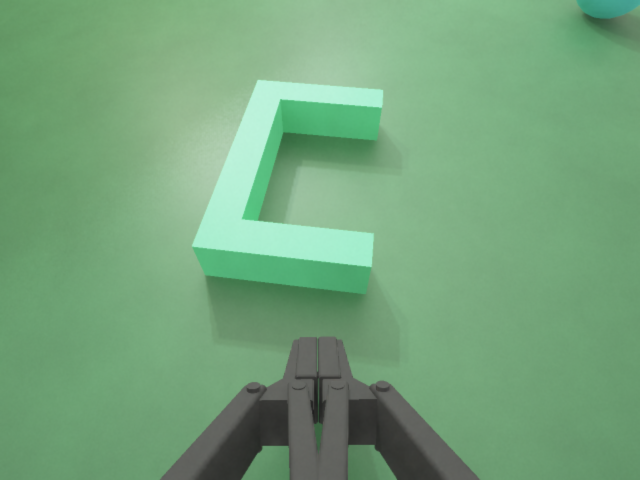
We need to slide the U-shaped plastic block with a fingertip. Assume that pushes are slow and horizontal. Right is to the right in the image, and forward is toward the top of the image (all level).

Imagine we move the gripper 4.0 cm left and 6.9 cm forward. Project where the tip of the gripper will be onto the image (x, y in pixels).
(244, 233)

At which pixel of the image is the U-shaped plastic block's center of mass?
(284, 170)

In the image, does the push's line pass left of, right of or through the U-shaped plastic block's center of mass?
Left of it

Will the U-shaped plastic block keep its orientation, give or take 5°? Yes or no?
No

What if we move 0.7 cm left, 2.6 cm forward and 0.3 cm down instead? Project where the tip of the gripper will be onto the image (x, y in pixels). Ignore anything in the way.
(303, 306)

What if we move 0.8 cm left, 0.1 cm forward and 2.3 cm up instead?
(296, 335)

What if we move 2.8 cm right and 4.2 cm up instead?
(396, 317)

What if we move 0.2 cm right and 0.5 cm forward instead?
(322, 345)

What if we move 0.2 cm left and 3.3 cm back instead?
(313, 438)
